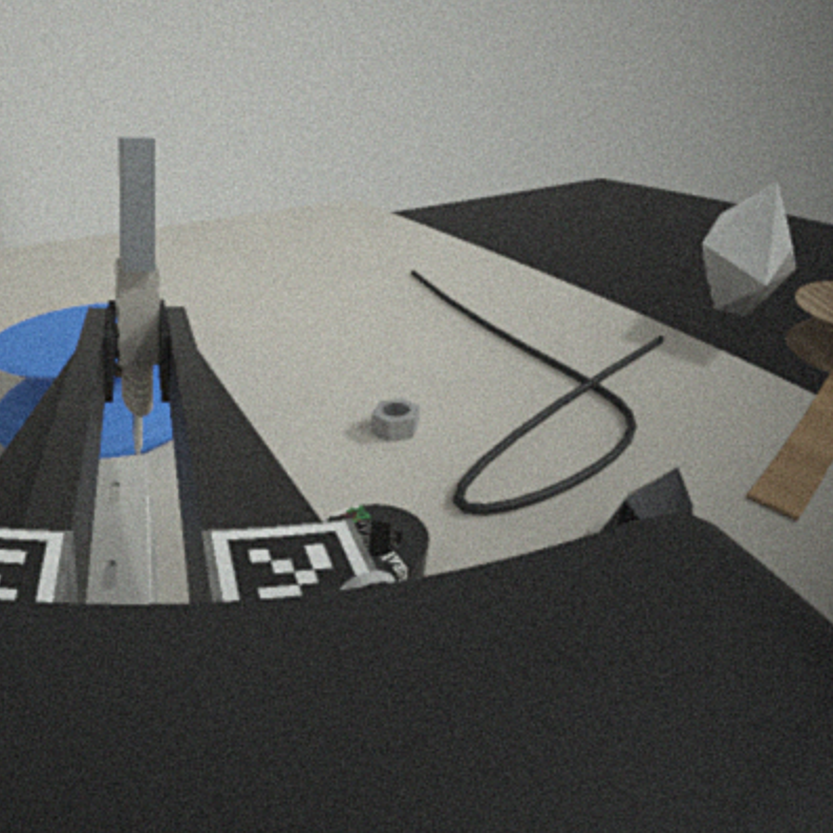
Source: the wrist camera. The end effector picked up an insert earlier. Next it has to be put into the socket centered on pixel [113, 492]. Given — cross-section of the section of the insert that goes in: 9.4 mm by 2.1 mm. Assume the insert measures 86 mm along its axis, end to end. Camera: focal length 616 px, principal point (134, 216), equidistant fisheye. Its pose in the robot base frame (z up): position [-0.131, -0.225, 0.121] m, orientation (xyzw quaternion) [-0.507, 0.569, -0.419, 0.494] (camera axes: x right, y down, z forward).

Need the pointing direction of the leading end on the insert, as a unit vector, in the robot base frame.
[0.00, 0.13, -0.99]
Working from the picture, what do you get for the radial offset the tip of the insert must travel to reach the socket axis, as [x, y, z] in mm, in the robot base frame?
[-2.5, 8.3, 0.0]
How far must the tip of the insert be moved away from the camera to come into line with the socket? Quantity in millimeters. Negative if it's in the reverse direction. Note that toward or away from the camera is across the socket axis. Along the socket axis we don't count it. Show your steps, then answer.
Leading end at (137, 452), socket at (113, 492)
Gap along the axis ≈ 11.1 mm
Pushed straight in, it lands at (142, 484)
Its miss has a component of 3.1 px away from the camera
Scale that way ≈ 1.91 px/mm
Offset = 3.1 / 1.91 = 1.6 mm
So: -1.6
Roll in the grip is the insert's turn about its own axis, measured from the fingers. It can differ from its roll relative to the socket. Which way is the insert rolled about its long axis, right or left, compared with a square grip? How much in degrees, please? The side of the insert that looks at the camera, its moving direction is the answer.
Right, 6 degrees
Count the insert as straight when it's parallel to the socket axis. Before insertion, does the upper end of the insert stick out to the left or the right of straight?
right
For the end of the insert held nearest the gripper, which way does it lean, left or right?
right
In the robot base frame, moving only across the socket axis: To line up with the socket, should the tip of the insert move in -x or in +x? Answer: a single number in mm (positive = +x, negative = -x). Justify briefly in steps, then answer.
Move right ≈ -8.5 mm, along [0.11, -0.99, 0.00]
Move away from the camera ≈ -1.6 mm, along [0.99, 0.11, 0.00]
x: -8.5 × 0.11 + -1.6 × 0.99 = -2.5 mm
So: -2.5
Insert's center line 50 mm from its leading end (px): (136, 281)
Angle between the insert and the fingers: 90 degrees
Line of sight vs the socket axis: 56 degrees
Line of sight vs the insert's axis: 59 degrees
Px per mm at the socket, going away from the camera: 1.9
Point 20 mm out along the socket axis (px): (102, 432)
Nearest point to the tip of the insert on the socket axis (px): (107, 460)
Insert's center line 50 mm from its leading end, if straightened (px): (110, 282)
